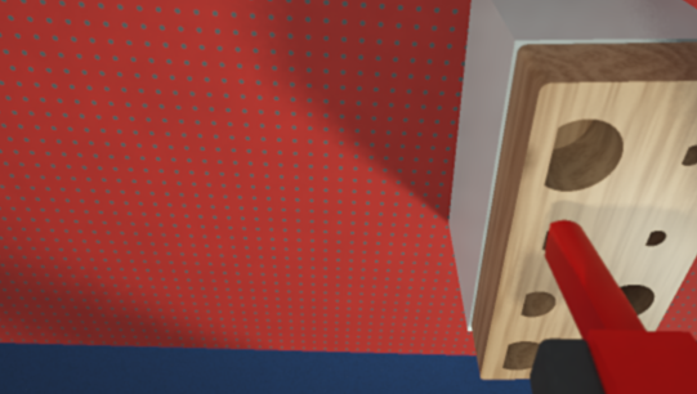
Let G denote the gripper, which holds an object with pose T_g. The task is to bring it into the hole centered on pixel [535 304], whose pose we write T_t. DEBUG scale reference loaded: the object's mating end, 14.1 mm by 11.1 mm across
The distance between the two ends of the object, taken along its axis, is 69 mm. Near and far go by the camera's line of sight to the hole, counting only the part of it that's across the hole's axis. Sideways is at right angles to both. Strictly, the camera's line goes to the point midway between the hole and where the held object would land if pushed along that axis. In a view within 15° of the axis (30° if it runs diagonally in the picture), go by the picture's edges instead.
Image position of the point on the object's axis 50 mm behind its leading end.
(631, 372)
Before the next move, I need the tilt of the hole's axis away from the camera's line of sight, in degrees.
54°
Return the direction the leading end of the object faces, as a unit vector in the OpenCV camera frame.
[0.02, -0.44, 0.90]
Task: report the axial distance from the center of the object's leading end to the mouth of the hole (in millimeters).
14.6 mm
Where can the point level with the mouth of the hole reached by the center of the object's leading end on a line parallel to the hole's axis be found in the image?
(546, 206)
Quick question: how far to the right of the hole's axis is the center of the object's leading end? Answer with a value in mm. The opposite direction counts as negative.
14.7
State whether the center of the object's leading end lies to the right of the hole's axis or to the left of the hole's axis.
right
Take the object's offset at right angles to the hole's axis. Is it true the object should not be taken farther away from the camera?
No
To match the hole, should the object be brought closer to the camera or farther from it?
Farther
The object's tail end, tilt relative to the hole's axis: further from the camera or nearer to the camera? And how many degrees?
nearer, 12°
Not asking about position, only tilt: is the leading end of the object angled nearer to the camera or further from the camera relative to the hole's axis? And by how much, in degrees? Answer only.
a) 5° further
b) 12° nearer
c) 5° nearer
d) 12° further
d
